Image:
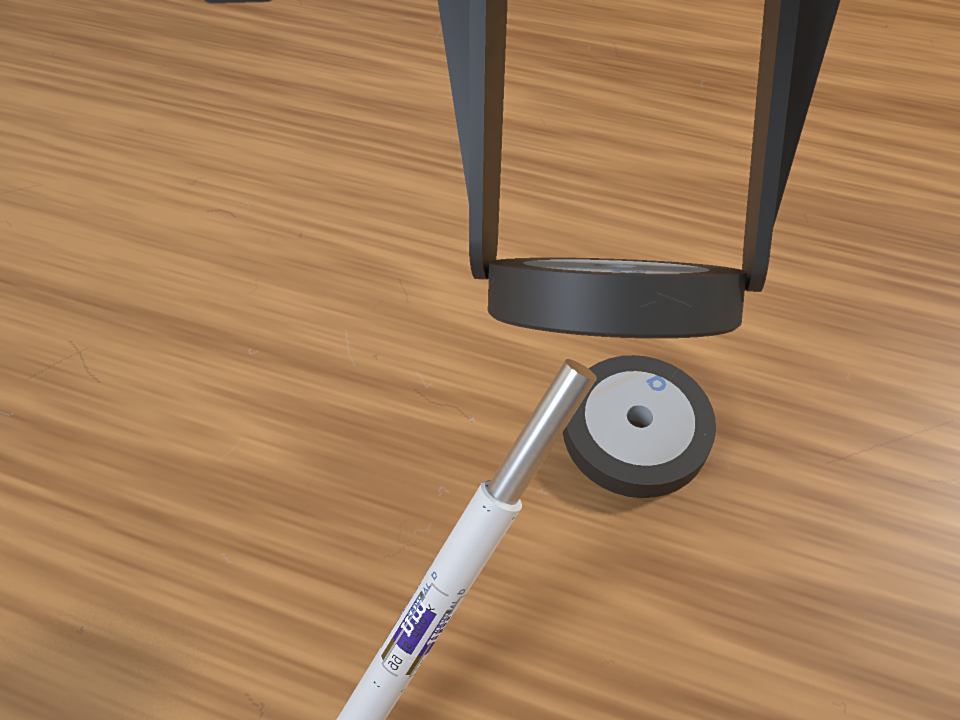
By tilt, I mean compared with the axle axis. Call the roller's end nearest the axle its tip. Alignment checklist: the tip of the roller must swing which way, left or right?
left
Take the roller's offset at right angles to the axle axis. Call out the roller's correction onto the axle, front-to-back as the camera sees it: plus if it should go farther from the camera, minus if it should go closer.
-3 mm
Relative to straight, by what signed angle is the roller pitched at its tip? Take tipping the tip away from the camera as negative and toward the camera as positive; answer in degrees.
+2.4°
